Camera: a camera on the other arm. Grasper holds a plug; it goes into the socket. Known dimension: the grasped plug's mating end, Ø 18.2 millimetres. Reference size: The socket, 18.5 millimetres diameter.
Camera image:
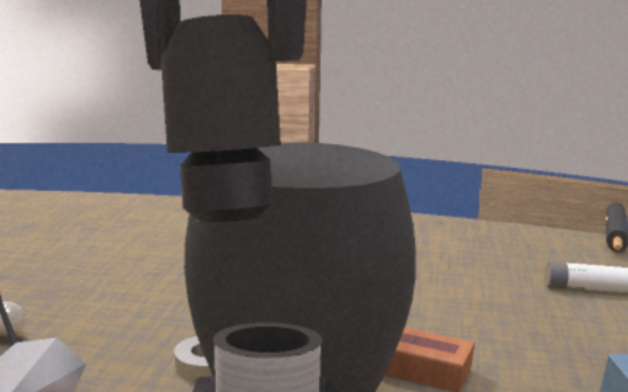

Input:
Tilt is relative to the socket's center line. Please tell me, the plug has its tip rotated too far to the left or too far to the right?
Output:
Too far to the right.
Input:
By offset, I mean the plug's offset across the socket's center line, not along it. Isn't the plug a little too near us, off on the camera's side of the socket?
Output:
Yes
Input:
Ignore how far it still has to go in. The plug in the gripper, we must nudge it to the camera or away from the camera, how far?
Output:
Away from the camera, 5.3 mm.
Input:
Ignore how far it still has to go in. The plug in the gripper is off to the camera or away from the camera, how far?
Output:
To the camera, 5.3 mm.
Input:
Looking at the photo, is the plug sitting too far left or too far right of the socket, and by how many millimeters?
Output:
Too far left, 8.2 mm
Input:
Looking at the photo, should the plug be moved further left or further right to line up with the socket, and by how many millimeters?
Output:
Further right, 8.2 mm
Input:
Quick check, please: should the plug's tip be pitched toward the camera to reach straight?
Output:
No
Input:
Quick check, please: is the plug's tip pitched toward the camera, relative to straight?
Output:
Yes
